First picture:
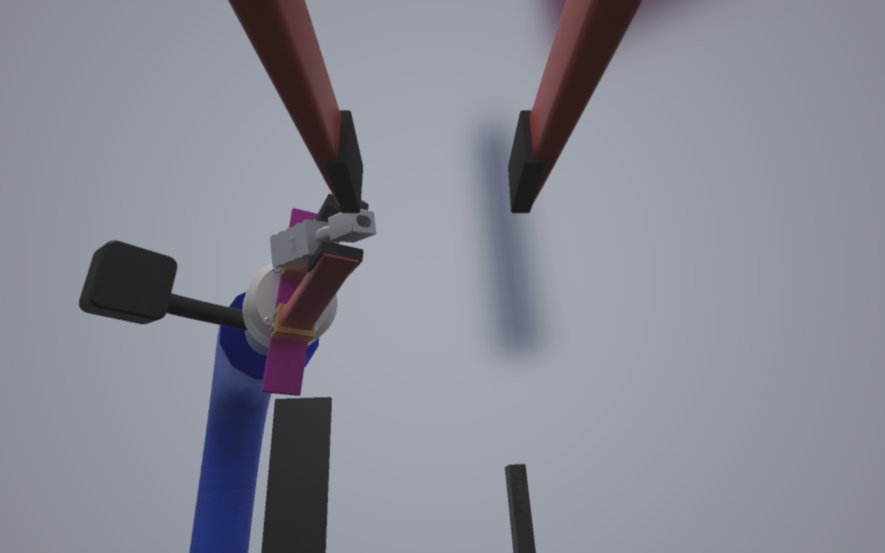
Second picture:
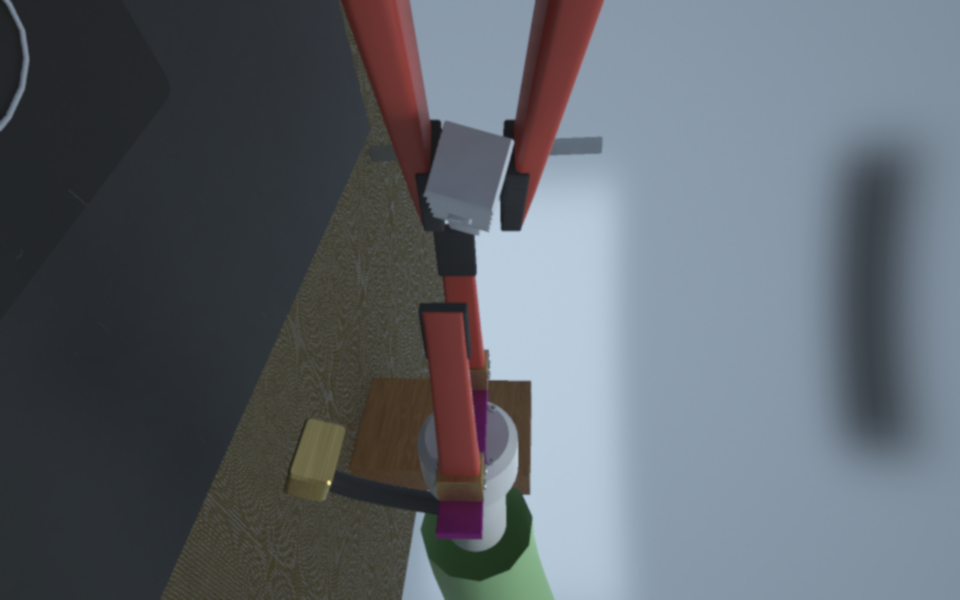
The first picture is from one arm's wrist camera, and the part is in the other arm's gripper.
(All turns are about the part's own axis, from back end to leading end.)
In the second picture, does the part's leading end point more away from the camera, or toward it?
away
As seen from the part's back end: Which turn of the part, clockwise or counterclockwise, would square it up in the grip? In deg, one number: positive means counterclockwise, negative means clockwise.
16
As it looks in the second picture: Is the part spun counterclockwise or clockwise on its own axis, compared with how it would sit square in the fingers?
clockwise
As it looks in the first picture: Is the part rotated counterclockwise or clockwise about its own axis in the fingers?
counterclockwise
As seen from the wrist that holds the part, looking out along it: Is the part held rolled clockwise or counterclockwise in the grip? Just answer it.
clockwise
